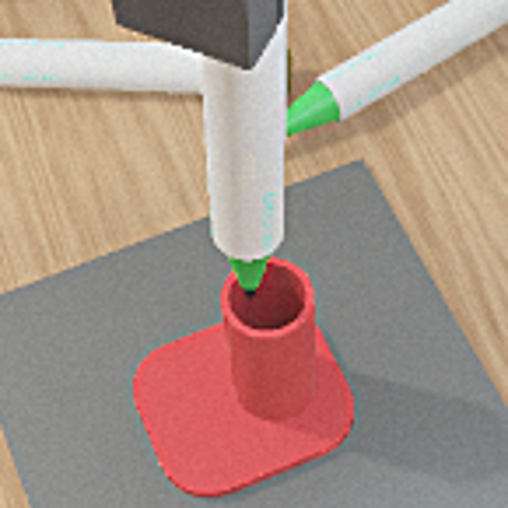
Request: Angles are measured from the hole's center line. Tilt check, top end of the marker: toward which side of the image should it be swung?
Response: Left
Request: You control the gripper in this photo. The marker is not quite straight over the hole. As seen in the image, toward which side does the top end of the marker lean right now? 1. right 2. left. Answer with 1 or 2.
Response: 1
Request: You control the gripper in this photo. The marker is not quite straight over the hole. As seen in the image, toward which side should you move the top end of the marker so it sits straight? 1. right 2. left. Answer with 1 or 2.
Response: 2
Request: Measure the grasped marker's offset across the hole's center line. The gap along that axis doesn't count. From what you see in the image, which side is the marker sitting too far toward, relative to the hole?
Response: The left
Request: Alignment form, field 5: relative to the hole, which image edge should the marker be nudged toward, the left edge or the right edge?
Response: Right edge
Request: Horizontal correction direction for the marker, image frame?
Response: right
